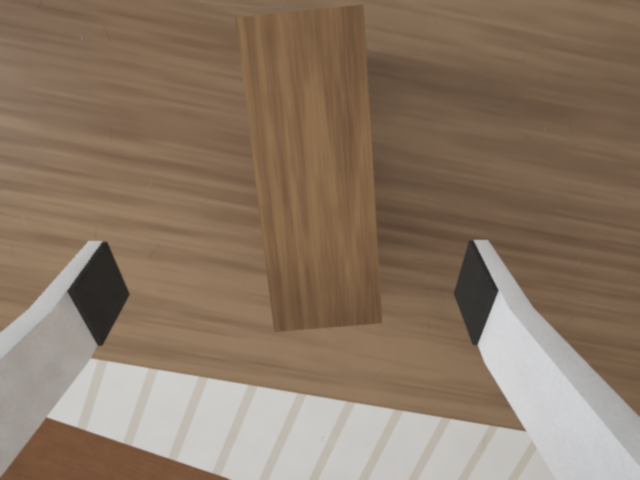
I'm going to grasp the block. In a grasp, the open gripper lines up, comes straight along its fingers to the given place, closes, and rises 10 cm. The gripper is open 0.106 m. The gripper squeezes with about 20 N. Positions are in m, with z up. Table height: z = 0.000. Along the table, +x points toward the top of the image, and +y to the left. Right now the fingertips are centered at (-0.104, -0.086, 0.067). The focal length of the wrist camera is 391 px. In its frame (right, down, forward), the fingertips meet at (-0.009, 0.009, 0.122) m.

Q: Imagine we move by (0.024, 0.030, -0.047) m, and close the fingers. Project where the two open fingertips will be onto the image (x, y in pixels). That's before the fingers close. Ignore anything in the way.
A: (96, 179) and (352, 178)

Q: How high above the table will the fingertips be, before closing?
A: 0.020 m

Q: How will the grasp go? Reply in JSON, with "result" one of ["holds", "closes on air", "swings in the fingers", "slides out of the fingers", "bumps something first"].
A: {"result": "bumps something first"}
